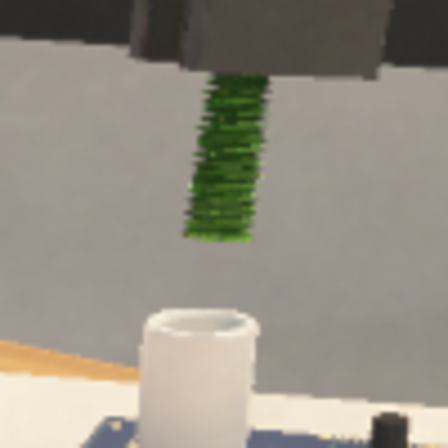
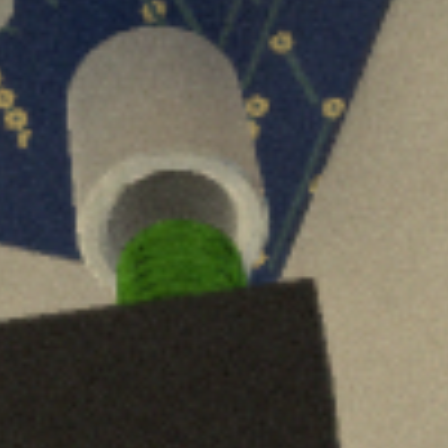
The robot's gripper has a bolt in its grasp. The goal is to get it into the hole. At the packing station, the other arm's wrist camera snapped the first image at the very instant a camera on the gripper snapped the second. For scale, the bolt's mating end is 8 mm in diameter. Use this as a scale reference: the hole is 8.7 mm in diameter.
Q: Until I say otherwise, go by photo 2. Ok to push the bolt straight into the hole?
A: Not yet. Tilt the bolt's tail end 5 degrees to the right and 5 degrees nearer to the camera, pivoting on its leading end. Move the bolt 4.6 mm further from the camera. Then guide it straight in.
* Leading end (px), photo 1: (216, 238)
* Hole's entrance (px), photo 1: (200, 321)
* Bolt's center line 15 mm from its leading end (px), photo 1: (236, 97)
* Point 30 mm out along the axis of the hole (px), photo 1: (221, 50)
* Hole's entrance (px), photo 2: (174, 231)
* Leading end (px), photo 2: (180, 266)
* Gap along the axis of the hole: 10.6 mm
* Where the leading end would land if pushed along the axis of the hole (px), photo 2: (166, 173)
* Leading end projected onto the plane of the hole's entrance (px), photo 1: (209, 331)

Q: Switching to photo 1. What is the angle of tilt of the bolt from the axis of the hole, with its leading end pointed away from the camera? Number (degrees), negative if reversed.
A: -6

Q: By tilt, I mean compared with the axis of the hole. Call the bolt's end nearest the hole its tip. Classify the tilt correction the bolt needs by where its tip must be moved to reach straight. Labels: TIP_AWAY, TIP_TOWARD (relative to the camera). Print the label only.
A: TIP_AWAY

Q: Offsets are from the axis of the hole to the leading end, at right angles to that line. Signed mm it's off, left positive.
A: -1.1 mm

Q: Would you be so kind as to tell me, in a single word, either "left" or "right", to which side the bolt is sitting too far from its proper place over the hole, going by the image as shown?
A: right
